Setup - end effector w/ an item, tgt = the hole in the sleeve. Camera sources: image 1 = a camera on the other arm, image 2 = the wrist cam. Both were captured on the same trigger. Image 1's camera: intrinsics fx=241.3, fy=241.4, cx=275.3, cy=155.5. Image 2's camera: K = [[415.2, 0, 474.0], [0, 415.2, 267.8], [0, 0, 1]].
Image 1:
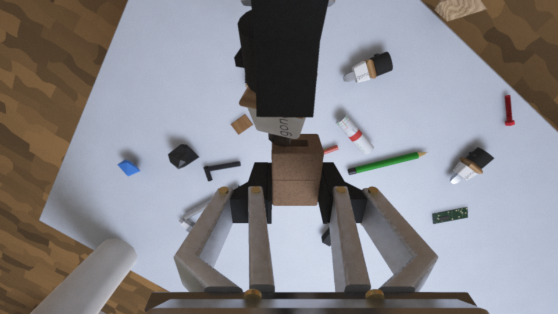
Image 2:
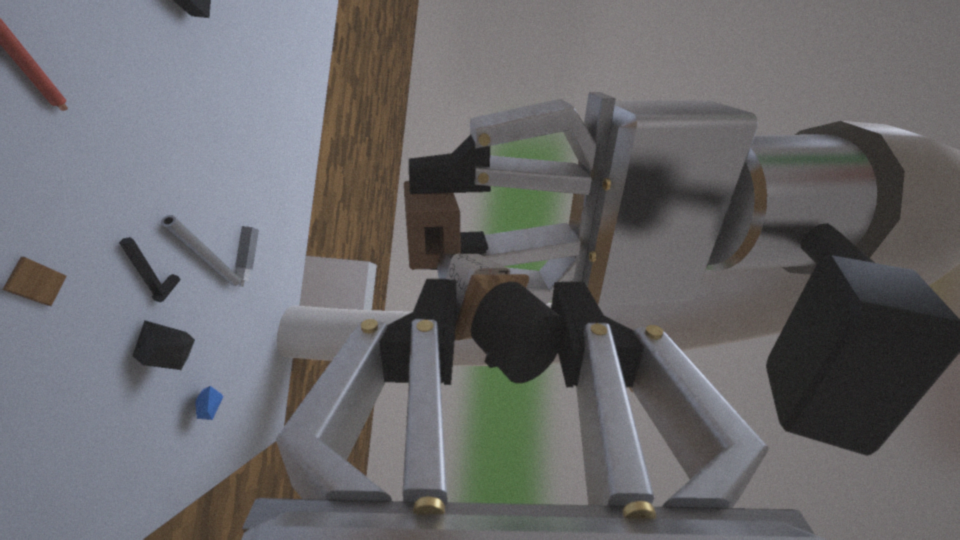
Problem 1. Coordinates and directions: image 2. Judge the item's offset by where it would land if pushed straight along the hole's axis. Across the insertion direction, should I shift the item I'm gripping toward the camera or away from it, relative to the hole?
I should shift it toward the camera.
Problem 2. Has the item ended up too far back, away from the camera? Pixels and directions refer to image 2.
Yes
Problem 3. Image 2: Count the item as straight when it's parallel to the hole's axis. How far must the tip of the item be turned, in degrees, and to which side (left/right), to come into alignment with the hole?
22 degrees, right
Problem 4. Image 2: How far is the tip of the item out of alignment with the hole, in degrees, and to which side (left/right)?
22 degrees, left
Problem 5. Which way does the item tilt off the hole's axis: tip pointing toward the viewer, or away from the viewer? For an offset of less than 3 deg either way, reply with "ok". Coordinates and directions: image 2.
toward
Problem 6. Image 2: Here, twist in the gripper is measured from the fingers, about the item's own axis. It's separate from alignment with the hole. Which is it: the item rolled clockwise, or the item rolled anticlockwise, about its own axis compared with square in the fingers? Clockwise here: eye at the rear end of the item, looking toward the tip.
clockwise
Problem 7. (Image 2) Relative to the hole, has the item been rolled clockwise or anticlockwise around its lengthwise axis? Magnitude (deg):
18 deg clockwise
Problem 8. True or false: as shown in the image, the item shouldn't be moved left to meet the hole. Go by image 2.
False
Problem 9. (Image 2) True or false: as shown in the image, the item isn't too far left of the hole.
True
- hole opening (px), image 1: [296, 142]
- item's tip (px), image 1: [280, 143]
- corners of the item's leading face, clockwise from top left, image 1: [276, 140], [286, 142], [285, 147], [274, 144]
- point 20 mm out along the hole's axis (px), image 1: [298, 105]
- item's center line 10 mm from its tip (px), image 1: [280, 130]
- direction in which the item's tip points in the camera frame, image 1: [0.03, 0.56, 0.83]
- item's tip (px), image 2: [441, 259]
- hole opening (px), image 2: [434, 241]
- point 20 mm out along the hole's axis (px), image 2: [439, 267]
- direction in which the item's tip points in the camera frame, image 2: [-0.54, -0.47, 0.70]
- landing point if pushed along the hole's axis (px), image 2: [441, 258]
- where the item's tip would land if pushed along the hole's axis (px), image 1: [280, 145]
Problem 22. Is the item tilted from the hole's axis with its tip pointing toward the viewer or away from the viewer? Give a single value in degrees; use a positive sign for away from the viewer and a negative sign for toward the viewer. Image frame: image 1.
+23
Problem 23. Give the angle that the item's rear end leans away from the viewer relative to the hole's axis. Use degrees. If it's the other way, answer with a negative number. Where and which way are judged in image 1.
-23
